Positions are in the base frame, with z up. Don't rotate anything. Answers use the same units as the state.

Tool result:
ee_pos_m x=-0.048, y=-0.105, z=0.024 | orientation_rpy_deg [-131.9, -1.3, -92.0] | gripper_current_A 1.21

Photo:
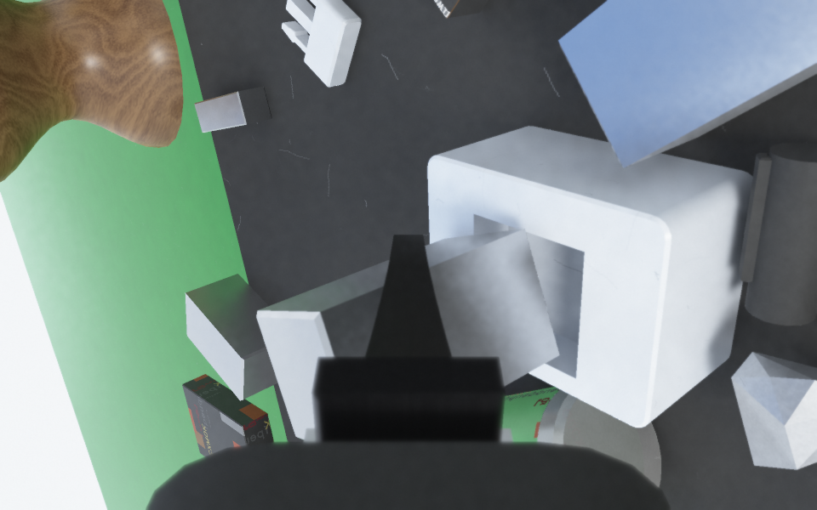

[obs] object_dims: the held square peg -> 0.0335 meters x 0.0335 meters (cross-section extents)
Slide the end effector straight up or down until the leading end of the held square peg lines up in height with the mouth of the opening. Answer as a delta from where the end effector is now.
x=0.000, y=0.000, z=-0.002
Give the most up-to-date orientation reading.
[-131.9, -1.3, -92.0]
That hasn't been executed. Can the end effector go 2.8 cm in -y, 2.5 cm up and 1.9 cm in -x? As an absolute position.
x=-0.067, y=-0.133, z=0.049
